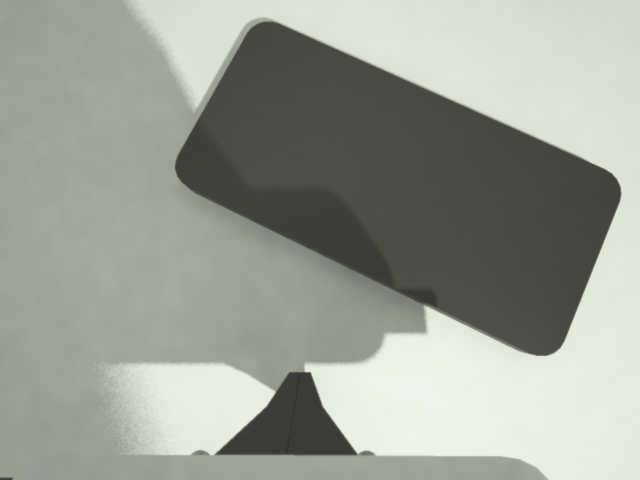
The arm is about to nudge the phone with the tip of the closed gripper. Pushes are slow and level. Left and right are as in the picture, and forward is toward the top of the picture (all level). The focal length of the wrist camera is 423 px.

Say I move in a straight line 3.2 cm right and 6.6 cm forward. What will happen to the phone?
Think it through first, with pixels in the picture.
The push goes from (300, 389) to (385, 207).
In the picture, it goes mostly up.
The center of mass is at (394, 181).
The push's line passes through the center of mass.
Pushing up, through the center of mass, slides it with almost no turn.
Answer: It slides along with almost no turn.
